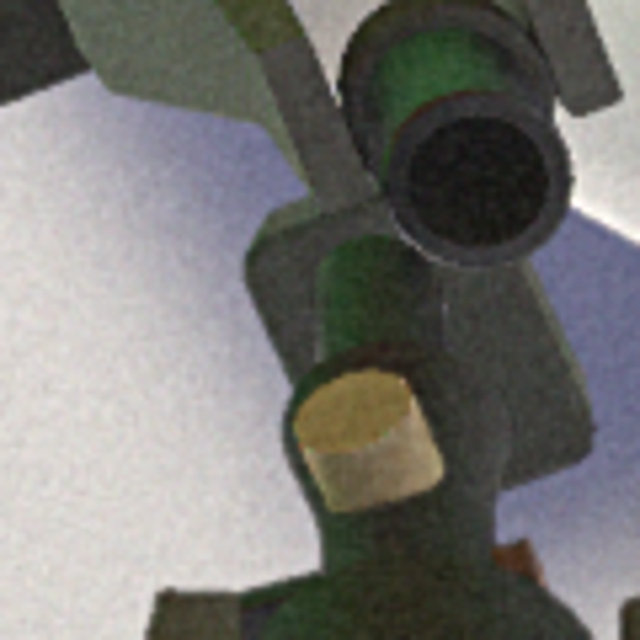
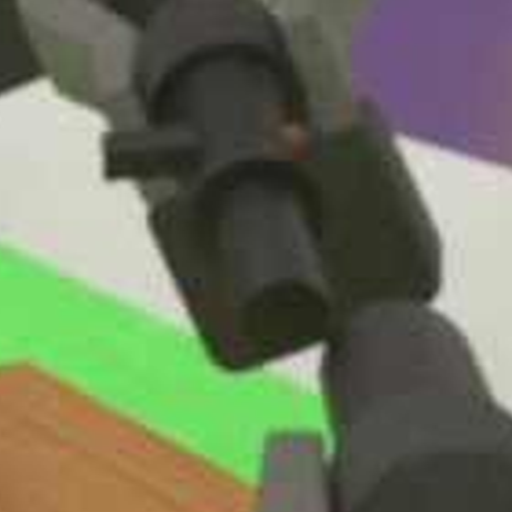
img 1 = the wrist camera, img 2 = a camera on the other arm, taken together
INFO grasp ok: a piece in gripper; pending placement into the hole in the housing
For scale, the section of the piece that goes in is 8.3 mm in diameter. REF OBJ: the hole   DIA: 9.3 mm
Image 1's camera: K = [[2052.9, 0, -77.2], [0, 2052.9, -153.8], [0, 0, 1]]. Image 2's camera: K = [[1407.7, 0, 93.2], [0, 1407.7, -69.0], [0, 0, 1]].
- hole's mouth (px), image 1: [477, 182]
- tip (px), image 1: [375, 286]
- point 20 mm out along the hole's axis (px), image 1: [521, 295]
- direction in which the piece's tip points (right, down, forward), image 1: [0.13, -0.36, 0.92]
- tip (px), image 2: [285, 318]
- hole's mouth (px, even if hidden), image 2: [396, 370]
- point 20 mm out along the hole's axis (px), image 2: [362, 269]
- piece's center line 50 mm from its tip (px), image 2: [213, 59]
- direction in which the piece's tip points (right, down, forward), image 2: [0.04, 0.36, -0.93]
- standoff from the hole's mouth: 5 mm
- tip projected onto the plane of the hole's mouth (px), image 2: [289, 343]
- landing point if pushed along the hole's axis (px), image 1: [370, 261]
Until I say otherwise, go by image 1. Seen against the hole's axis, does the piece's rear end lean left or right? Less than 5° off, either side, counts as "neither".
neither
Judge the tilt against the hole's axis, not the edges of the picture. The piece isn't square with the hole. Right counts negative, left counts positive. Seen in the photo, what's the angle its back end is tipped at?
4°
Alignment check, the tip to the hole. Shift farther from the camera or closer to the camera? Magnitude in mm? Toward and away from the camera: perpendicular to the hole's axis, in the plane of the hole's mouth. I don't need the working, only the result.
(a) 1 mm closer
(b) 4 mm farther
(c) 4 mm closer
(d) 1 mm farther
c
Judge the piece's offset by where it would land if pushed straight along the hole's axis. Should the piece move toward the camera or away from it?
toward
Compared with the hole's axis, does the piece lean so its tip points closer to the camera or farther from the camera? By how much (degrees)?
closer, 11°
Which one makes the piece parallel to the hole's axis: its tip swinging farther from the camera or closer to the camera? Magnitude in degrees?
farther, 11°
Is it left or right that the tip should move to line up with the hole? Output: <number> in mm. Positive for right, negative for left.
+8
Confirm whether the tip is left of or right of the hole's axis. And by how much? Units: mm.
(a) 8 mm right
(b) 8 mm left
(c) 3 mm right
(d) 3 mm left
b
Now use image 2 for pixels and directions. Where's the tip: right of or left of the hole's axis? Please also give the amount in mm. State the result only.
left, 8 mm
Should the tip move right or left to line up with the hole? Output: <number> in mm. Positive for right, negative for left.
+8
